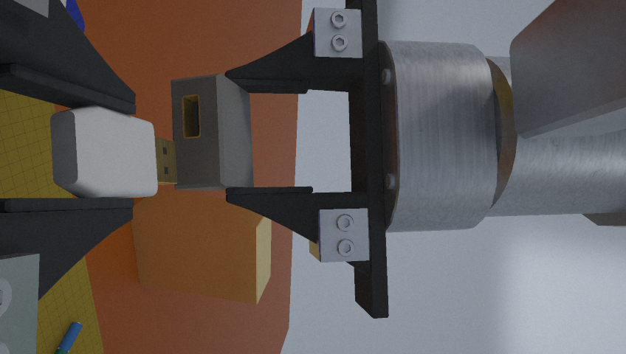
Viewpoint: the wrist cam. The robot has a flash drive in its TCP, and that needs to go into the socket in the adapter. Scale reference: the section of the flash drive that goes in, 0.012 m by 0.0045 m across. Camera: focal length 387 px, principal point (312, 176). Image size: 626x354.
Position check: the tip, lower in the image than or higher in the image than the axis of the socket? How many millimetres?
Lower, 15 mm

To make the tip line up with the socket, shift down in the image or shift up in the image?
Up

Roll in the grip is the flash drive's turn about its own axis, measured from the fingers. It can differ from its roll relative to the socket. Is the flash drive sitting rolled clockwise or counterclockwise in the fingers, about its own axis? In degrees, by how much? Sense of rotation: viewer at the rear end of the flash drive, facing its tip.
Counterclockwise, 5°

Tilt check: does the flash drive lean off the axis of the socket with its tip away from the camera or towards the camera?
Away

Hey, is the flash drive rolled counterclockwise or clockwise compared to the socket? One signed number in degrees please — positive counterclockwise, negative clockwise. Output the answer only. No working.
2

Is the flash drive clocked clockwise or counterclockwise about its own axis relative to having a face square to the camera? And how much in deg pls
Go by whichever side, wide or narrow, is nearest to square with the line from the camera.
Counterclockwise, 14°

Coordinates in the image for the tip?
(169, 163)

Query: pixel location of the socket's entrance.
(191, 116)

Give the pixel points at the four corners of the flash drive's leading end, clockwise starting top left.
(160, 143), (175, 141), (177, 183), (163, 185)

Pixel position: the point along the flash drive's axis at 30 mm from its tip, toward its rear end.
(91, 152)

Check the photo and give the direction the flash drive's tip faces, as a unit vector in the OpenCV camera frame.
[0.17, 0.04, 0.98]

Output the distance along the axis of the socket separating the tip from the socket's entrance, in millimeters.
9 mm

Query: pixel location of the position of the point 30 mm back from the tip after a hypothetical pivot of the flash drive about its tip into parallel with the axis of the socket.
(86, 150)
